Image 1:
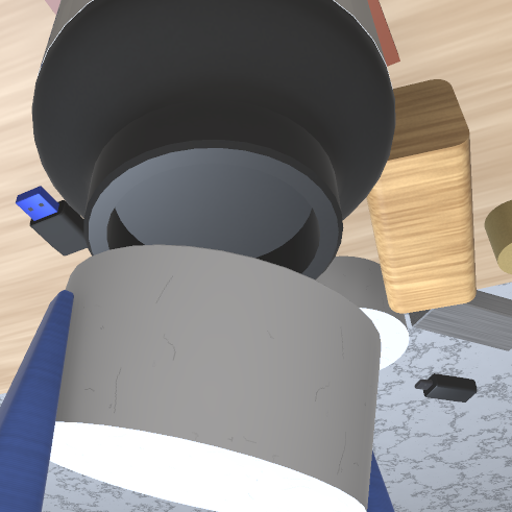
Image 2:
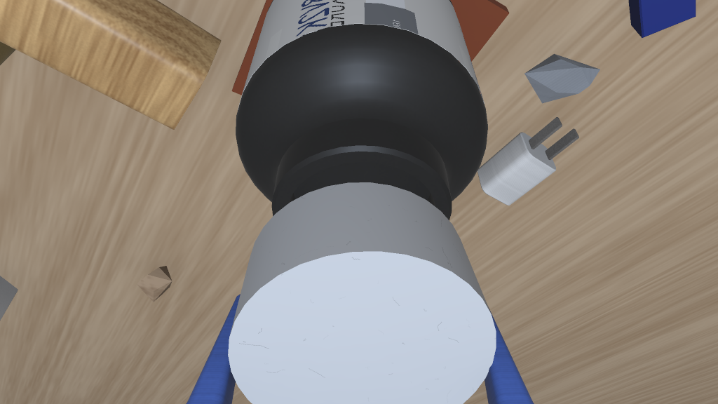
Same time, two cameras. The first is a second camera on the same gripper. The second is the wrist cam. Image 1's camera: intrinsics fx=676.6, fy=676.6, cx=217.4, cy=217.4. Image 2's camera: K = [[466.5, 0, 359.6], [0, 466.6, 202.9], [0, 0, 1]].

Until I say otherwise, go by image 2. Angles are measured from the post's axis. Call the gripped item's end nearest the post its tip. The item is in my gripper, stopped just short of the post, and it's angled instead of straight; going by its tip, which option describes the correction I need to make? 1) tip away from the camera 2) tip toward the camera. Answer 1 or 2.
2

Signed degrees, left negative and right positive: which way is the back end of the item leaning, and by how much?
+3°

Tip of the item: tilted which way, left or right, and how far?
3° to the left

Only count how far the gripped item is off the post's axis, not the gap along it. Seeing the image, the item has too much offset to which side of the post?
The left

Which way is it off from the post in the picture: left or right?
Left

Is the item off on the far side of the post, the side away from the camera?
Yes
